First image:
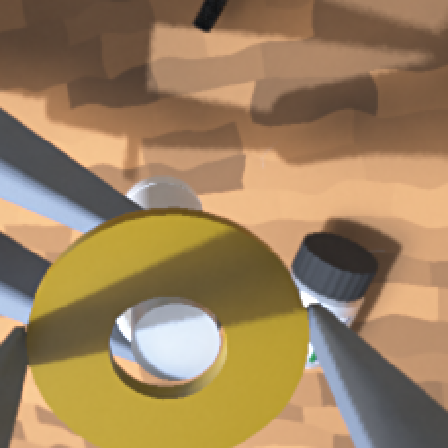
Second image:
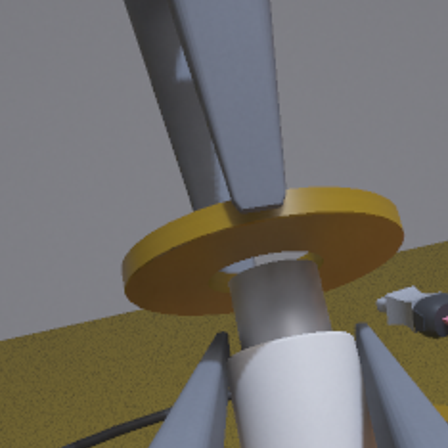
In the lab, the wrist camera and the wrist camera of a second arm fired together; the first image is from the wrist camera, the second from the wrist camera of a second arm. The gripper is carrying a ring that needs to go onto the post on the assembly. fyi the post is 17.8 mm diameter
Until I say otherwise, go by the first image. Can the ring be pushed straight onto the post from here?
Yes. It's lined up and straight, so push it straight on.
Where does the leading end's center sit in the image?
[166, 337]
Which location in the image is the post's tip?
[175, 343]
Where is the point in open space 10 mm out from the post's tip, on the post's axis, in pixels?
[178, 370]
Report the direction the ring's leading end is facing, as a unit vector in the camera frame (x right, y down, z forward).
[0.01, -0.41, 0.91]
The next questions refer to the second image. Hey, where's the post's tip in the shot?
[272, 275]
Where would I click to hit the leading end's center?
[265, 273]
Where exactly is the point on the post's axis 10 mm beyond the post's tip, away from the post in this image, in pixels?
[263, 229]
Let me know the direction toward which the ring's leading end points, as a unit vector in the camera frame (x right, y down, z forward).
[0.19, 0.95, -0.25]
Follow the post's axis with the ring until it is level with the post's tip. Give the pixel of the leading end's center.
[266, 274]
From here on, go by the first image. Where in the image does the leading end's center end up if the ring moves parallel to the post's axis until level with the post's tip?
[166, 337]
